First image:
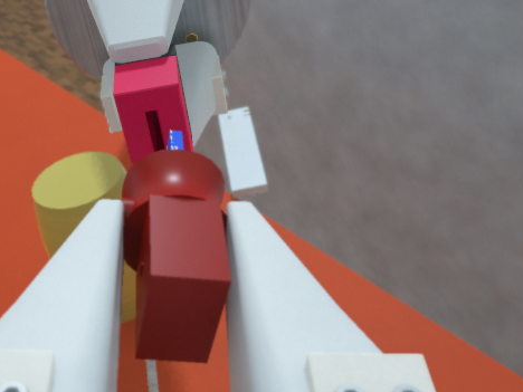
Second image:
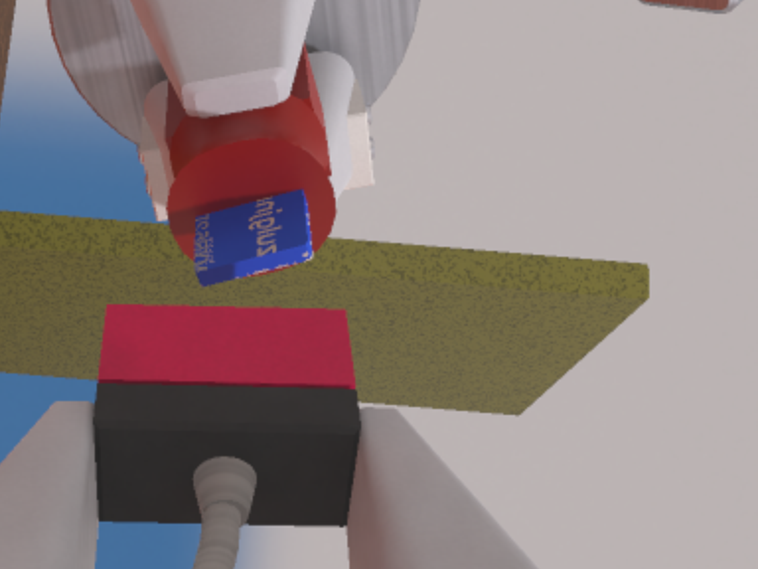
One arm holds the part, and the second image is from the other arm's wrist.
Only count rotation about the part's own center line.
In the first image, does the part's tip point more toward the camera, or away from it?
Away
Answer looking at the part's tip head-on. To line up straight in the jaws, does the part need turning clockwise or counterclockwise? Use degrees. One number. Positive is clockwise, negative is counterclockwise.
+7
